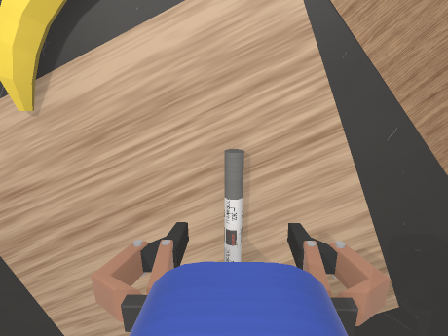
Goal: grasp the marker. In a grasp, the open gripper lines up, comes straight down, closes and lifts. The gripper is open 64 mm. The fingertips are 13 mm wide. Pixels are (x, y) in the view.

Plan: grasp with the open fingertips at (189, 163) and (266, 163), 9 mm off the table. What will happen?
It's held firmly, and lifts cleanly.
